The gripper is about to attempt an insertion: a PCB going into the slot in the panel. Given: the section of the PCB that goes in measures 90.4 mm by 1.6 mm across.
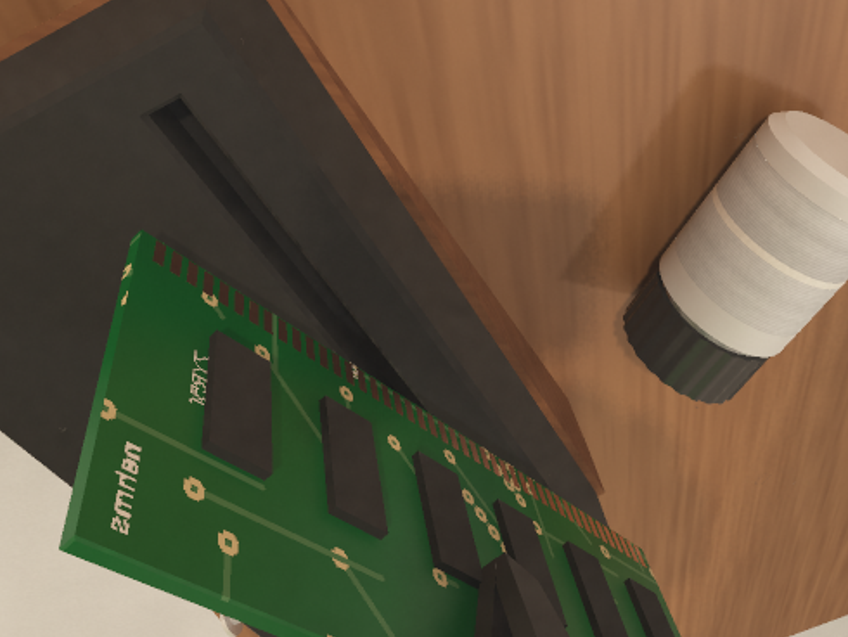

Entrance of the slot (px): (390, 389)
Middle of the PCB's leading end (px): (439, 425)
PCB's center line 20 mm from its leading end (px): (473, 563)
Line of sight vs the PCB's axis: 47°
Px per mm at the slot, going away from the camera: 5.8
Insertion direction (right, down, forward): [-0.19, -0.48, 0.85]
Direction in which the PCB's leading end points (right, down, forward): [-0.23, -0.47, 0.85]
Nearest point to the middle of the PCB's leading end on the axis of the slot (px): (393, 410)
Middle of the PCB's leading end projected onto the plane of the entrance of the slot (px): (435, 404)
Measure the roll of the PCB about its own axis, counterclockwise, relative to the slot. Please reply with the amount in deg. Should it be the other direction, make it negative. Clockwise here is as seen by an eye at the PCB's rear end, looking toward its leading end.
16
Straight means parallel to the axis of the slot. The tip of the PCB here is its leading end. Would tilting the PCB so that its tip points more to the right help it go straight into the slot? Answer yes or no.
yes
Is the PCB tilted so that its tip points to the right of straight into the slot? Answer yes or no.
no
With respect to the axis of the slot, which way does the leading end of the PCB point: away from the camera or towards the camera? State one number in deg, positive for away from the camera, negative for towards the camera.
1
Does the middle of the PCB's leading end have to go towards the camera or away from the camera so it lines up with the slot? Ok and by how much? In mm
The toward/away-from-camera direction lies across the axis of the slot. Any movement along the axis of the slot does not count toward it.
Towards, 4.2 mm
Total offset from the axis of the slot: 6.8 mm
